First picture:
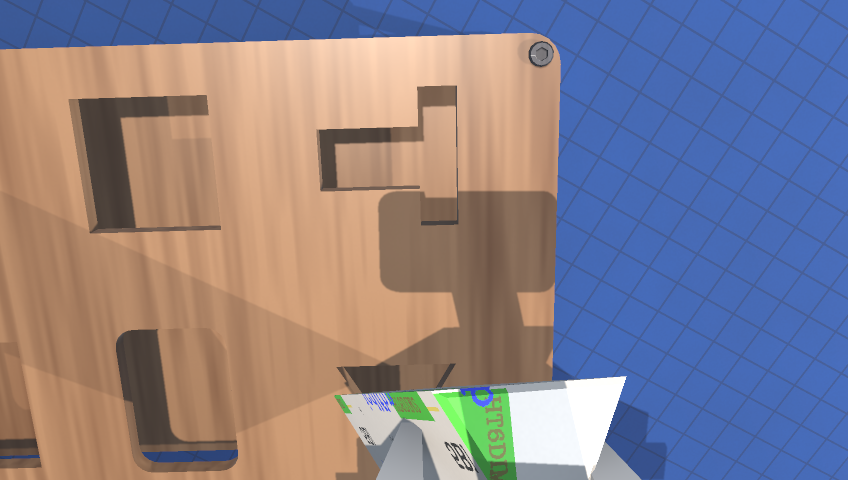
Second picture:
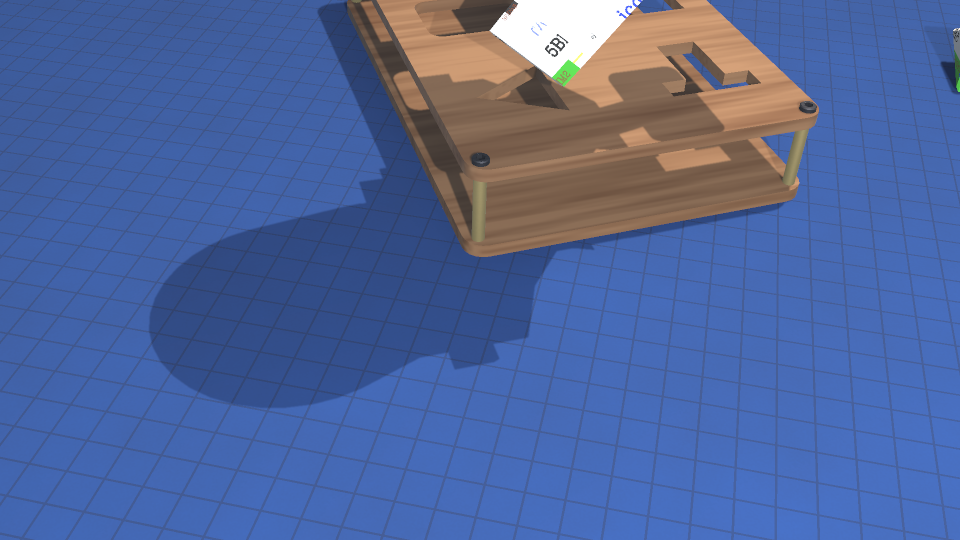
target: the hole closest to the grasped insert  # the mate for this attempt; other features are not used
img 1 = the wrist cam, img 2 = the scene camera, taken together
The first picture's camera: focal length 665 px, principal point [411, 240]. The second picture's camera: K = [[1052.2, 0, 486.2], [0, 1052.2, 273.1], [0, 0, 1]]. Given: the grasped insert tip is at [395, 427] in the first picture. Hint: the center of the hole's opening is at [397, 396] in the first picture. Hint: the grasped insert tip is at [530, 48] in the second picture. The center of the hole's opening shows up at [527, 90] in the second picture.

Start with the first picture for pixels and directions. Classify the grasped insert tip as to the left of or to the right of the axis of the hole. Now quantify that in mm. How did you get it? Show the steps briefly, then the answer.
Leading end at [395, 427], hole at [397, 396]
Gap along the axis ≈ 18.2 mm
Pushed straight in, it lands at [397, 395]
Its miss has a component of 0.1 px to the left
Scale that way ≈ 3.26 px/mm
Offset = 0.1 / 3.26 = 0.0 mm
So: 0.0 mm
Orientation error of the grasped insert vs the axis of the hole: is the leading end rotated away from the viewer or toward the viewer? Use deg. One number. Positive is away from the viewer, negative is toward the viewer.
+29
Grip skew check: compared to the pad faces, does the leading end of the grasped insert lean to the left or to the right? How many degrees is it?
Left, 16°
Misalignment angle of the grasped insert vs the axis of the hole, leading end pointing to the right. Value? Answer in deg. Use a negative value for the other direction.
-15
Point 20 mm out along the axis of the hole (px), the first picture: [395, 431]
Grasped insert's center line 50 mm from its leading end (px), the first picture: [457, 436]
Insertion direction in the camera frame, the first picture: [0.00, -0.26, 0.97]
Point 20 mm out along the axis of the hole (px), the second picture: [530, 44]
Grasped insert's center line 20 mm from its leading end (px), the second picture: [562, 11]
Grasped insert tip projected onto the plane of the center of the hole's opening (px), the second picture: [528, 90]
